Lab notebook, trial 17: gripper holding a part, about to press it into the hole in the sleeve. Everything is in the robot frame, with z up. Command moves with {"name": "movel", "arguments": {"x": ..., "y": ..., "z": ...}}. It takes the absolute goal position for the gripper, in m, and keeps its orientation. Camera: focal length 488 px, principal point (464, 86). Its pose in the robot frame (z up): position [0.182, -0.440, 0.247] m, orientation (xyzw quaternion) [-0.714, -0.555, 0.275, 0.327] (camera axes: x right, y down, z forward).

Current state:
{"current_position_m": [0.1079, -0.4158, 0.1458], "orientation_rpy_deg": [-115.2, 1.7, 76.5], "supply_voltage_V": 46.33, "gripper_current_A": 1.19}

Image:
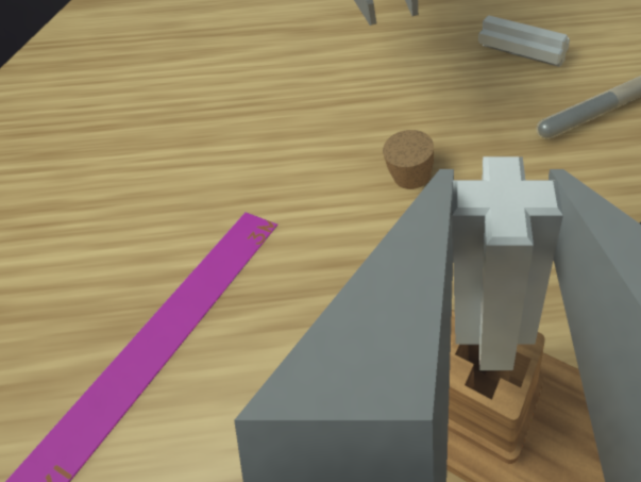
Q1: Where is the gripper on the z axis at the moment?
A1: 0.1458
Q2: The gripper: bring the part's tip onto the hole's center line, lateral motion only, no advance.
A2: {"name": "movel", "arguments": {"x": 0.1066, "y": -0.4158, "z": 0.1458}}
